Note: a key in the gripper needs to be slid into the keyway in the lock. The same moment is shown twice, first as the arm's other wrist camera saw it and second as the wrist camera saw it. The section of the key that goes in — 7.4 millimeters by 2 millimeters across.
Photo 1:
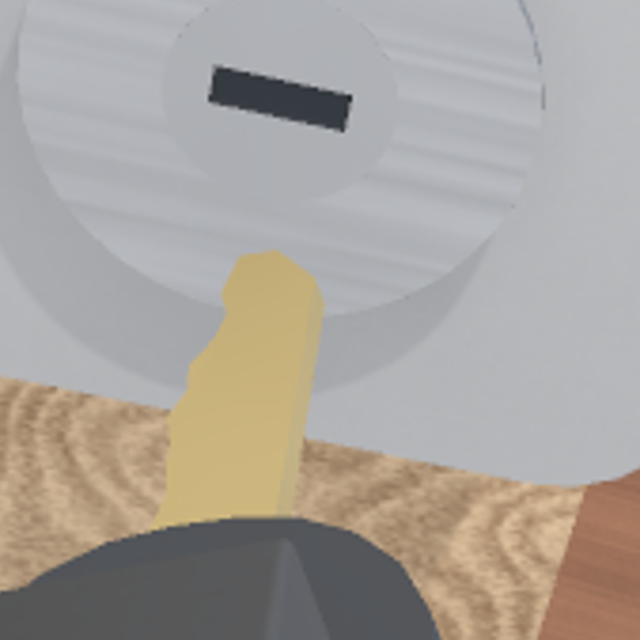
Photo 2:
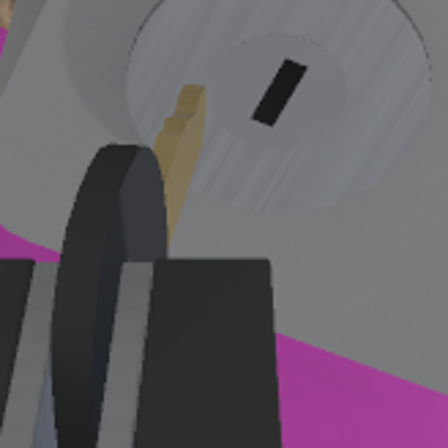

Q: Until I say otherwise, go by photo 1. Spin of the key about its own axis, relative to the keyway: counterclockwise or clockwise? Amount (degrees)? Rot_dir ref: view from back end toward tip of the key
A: counterclockwise, 27°
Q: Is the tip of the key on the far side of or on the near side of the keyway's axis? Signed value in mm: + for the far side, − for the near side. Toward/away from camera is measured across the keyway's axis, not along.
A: 8.2
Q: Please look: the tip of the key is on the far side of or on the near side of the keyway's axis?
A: far side
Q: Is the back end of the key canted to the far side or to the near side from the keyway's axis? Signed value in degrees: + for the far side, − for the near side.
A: 8
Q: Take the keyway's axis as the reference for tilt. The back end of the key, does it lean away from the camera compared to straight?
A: Yes
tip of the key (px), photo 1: (263, 265)
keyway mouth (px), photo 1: (280, 98)
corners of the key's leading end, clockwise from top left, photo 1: (239, 255), (277, 249), (287, 275), (250, 281)
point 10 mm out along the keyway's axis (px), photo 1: (262, 190)
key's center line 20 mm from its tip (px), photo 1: (216, 516)
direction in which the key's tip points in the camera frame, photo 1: [0.05, -0.73, 0.69]
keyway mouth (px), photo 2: (279, 92)
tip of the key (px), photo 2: (195, 95)
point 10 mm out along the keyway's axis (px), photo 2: (278, 153)
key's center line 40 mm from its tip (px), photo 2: (100, 367)
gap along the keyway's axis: 4.6 mm
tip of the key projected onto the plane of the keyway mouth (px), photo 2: (198, 68)
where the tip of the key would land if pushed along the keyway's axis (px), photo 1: (271, 223)
